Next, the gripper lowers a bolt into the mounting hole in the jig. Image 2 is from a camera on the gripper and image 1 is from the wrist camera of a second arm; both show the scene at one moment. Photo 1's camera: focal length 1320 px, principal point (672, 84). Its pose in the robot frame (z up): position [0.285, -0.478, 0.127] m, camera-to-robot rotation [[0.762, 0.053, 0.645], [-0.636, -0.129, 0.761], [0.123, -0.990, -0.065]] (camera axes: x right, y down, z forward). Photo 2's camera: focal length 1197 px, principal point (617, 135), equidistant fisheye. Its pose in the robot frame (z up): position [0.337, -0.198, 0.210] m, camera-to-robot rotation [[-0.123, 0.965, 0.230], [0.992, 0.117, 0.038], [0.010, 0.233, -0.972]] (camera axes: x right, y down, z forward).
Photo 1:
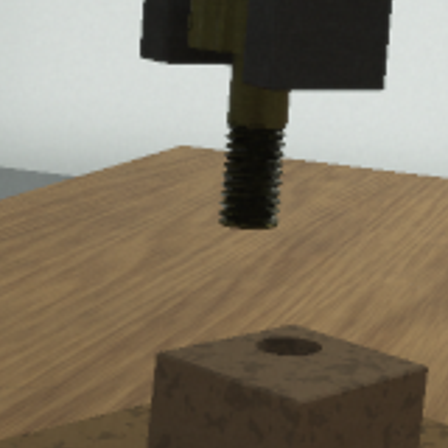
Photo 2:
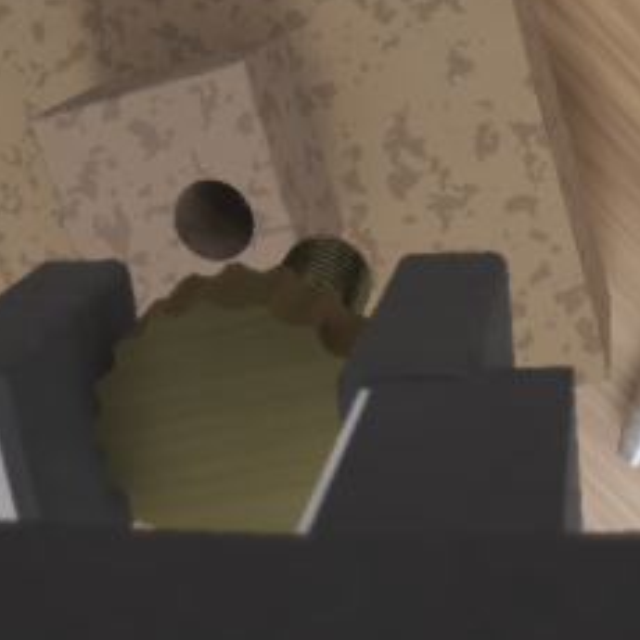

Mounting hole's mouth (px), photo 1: (288, 346)
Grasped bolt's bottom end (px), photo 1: (248, 224)
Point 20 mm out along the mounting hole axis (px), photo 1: (299, 242)
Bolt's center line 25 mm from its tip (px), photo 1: (259, 100)
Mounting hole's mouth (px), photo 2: (213, 220)
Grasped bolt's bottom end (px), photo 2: (327, 277)
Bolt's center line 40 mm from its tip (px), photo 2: (250, 422)
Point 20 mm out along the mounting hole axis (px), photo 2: (166, 267)
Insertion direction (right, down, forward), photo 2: [-0.01, -0.23, 0.97]
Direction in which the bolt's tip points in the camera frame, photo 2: [-0.04, -0.23, 0.97]
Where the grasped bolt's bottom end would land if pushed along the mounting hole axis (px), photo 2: (357, 230)
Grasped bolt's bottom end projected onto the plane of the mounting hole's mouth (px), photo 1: (238, 317)
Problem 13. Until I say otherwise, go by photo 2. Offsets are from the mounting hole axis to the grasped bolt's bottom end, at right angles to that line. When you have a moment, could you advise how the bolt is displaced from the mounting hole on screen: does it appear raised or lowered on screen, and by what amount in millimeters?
Lowered, 1.3 mm
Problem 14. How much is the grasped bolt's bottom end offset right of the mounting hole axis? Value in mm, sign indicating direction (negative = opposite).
21.2
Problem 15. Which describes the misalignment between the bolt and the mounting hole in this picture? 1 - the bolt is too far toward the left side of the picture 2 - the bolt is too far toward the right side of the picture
2
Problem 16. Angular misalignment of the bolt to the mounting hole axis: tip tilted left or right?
Left
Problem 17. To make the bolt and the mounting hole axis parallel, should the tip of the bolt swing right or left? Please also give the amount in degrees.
Right, 2 degrees
